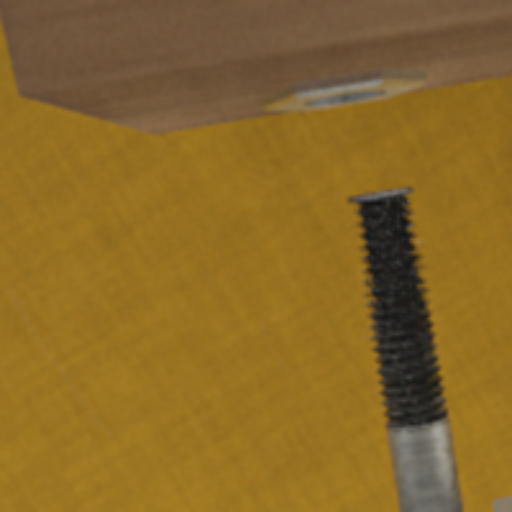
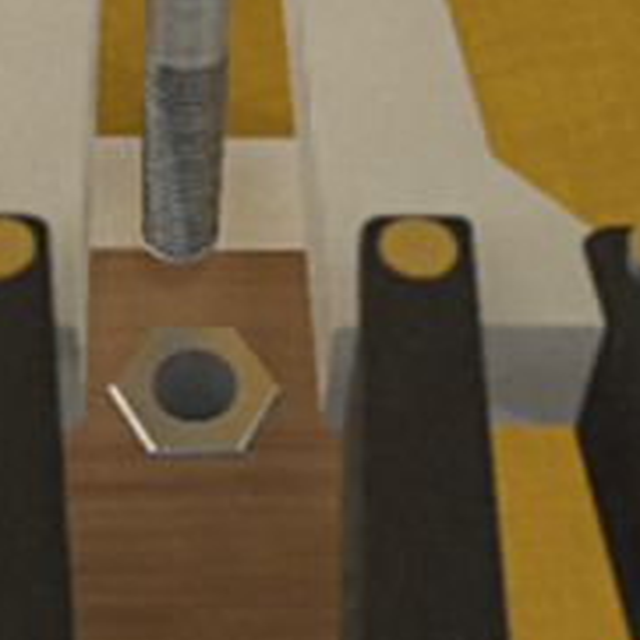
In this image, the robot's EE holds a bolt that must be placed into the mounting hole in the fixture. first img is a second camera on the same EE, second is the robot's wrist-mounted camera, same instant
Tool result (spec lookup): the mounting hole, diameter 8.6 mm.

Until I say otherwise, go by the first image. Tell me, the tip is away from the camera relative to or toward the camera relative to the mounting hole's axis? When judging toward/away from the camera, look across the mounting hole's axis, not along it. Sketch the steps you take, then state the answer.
The first image: tip at (380, 192), mounting hole at (345, 98)
The second image: tip at (180, 234), mounting hole at (194, 384)
Let g be the gap along the axis, d the offset away from the first image's camera, and s the offset to the right in the first image
s ≈ 2.1 mm
In the first image it looks 10.3 mm out along the axis: 1.0 g + 0.1 d = 10.3
In the second image it looks 14.5 mm out along the axis: 0.58 g + 0.81 d - 0.01 s = 14.5
Solving: g = 9.2 mm, d = 11.4 mm
=> away
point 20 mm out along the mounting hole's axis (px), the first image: (378, 297)
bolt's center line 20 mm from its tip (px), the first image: (408, 367)
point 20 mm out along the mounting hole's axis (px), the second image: (201, 252)
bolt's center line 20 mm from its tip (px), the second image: (185, 92)
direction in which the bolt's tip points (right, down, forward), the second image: [-0.04, 0.79, 0.61]
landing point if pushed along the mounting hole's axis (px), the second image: (178, 293)
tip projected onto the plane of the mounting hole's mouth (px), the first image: (366, 105)
